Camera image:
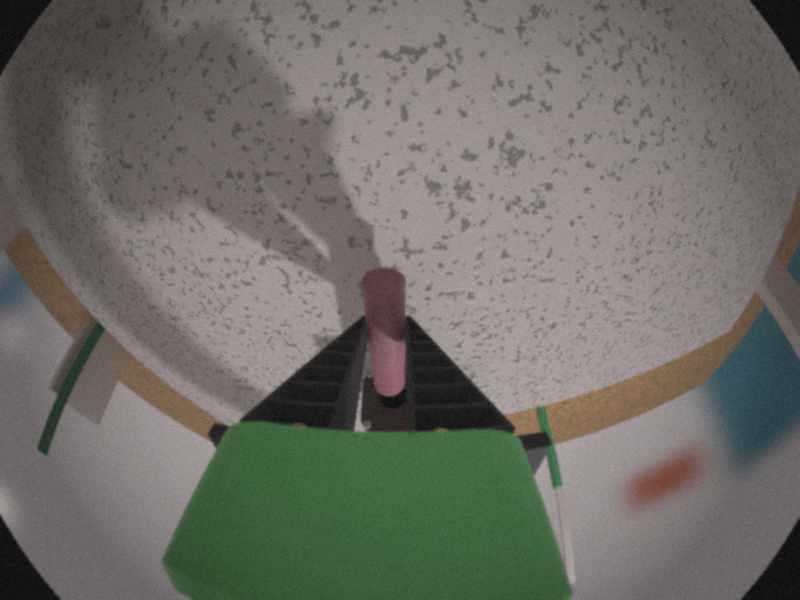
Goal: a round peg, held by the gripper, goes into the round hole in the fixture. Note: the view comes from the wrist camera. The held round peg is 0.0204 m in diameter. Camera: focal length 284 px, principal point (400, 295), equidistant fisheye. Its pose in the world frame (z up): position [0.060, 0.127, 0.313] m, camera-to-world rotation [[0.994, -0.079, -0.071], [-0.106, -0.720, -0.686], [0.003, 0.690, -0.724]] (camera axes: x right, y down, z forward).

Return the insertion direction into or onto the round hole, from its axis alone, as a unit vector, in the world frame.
[0.00, -1.00, 0.00]
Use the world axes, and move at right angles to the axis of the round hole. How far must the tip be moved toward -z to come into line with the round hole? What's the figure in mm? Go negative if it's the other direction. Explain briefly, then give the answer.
Move to the right ≈ 0.2 mm, along [0.96, 0.00, -0.27]
Move further from the camera ≈ 0.1 mm, along [-0.27, 0.00, -0.96]
z: 0.2 × -0.27 + 0.1 × -0.96 = -0.2 mm
=> +0.2
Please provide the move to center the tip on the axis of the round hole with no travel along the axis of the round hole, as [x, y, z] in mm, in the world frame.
[0.1, 0.0, -0.1]
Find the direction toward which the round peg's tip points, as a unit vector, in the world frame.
[-0.11, -0.99, 0.05]
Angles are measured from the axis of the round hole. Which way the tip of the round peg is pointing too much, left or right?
It points too much to the left.
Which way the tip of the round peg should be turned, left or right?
It should be turned to the right.
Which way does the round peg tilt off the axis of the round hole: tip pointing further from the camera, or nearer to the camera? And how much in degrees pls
Nearer, 1°
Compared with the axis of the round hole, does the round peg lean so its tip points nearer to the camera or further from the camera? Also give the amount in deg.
Nearer, 1°
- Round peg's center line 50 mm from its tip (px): (386, 336)
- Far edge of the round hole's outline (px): (389, 383)
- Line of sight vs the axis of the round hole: 27°
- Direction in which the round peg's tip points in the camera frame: [0.00, 0.76, 0.65]
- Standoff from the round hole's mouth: 16.8 mm
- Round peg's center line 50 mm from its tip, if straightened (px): (376, 340)
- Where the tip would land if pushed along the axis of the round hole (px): (392, 394)
